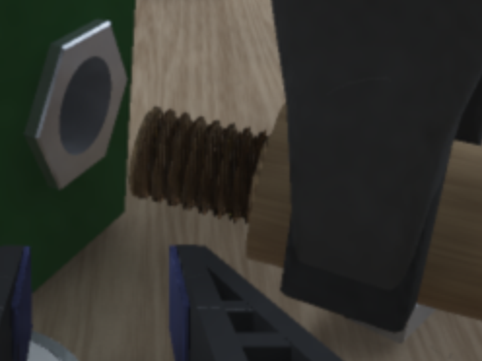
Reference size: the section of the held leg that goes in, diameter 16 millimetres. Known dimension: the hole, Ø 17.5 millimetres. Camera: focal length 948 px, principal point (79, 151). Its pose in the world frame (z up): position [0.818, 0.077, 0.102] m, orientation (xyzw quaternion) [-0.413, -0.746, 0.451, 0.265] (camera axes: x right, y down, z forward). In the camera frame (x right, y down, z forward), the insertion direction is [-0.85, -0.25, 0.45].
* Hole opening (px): (86, 106)
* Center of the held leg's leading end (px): (143, 150)
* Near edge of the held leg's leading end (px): (133, 148)
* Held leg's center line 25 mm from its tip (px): (294, 187)
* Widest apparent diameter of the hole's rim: 101 px
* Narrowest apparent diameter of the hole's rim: 46 px
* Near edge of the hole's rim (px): (62, 98)
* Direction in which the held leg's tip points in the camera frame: [-0.93, -0.23, 0.29]
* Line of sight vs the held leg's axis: 77°
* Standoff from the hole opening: 12.9 mm
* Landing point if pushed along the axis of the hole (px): (76, 131)
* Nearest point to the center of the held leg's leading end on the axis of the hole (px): (153, 124)
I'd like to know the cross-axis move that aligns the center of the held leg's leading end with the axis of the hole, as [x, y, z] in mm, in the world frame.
[-3.1, 0.0, 3.7]
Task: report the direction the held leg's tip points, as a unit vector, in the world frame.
[0.17, -0.98, 0.05]
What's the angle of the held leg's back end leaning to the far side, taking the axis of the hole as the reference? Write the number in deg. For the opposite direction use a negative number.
10
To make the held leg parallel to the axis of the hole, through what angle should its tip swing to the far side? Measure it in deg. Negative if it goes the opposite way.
10
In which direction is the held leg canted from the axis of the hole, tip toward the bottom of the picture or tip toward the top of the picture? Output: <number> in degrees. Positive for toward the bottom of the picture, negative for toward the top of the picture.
2
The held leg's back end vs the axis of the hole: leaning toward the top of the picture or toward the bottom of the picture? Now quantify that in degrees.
2° up
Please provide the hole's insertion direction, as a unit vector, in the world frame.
[0.00, -1.00, 0.00]
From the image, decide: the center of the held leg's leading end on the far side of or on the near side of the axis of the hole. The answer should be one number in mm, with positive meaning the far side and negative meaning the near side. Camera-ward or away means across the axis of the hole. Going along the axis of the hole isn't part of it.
-1.0
